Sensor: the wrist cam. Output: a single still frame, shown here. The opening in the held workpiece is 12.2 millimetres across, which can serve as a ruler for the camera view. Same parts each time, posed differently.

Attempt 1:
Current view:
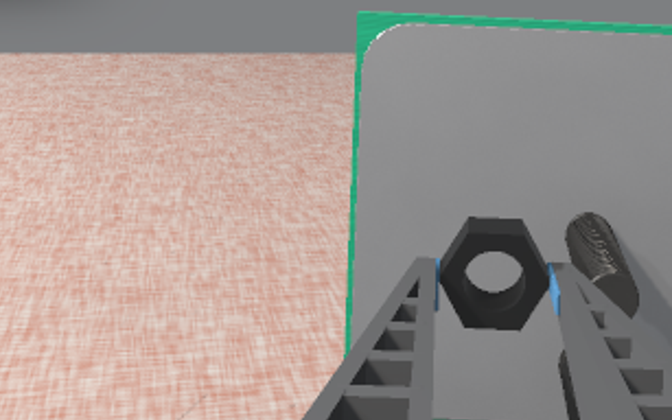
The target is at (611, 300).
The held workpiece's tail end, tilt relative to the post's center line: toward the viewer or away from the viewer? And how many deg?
0°
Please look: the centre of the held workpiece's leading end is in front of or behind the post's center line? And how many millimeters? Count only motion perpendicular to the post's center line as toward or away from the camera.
in front, 12.7 mm

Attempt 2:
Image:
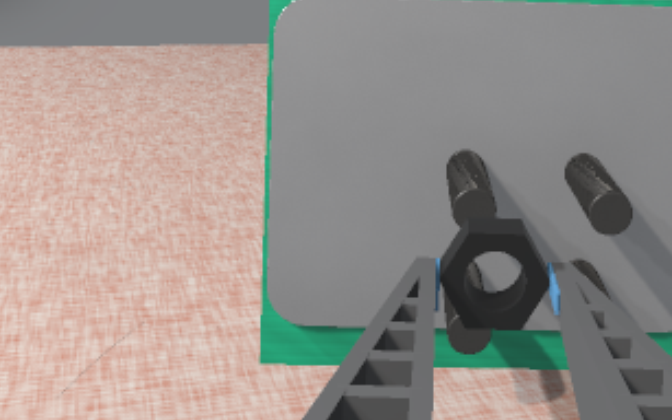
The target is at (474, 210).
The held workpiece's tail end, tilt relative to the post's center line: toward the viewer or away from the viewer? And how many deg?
toward, 1°
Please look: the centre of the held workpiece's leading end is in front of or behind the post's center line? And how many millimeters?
in front, 4.2 mm

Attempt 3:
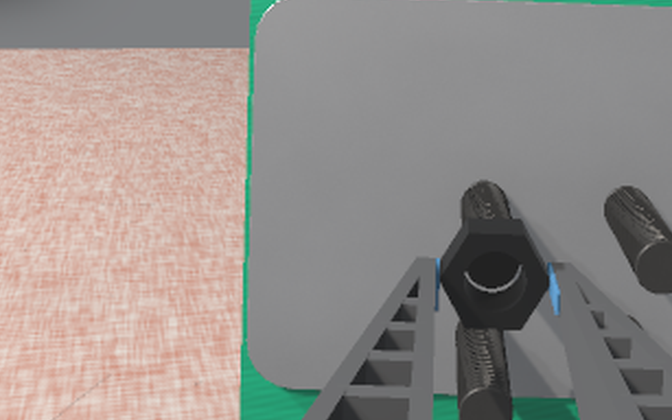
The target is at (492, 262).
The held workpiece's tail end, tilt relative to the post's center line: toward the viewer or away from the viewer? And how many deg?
0°
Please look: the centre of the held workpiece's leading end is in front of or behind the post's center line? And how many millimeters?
0.0 mm
